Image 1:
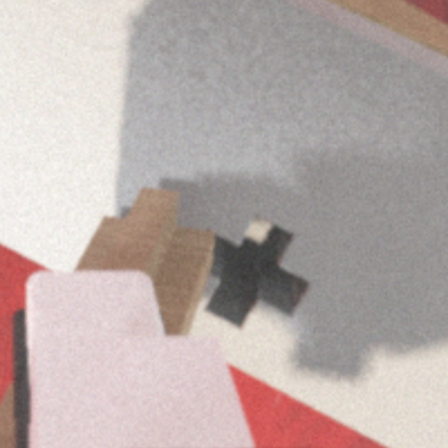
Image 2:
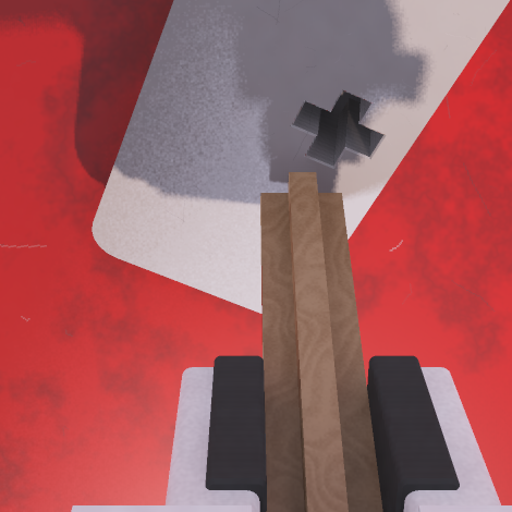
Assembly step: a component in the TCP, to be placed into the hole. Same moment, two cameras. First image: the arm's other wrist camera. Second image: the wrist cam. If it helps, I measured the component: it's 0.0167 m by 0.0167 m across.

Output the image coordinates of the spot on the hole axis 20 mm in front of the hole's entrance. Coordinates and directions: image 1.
(241, 325)

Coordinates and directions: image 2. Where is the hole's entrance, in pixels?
(338, 130)

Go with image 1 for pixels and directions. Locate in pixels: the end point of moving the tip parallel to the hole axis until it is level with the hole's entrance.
(163, 223)

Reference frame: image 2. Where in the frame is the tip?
(300, 202)

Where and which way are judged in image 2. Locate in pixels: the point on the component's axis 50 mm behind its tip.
(315, 415)

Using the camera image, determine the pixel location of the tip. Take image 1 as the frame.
(157, 239)

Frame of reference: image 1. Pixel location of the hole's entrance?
(248, 273)

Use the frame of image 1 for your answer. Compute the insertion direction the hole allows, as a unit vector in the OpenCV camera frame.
[0.26, -0.24, 0.94]

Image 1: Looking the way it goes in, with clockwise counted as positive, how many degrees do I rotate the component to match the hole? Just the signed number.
+22

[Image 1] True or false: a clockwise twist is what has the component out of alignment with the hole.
False

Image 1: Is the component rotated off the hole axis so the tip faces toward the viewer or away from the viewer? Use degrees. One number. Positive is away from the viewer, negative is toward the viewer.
-9

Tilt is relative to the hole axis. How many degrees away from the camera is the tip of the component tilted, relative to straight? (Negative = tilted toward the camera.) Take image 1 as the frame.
-9°

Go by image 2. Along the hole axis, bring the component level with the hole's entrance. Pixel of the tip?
(303, 180)

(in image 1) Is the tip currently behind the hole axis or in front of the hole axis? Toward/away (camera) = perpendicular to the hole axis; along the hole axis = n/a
In front

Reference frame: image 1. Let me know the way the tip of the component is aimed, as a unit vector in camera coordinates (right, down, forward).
[0.33, -0.37, 0.87]

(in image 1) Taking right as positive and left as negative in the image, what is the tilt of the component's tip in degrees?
3°

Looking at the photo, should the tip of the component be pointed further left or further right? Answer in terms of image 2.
It should be pointed further right.

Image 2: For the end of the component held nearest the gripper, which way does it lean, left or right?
right

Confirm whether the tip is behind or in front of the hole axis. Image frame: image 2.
Behind

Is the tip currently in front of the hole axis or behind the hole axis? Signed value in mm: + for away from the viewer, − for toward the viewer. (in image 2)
13.8
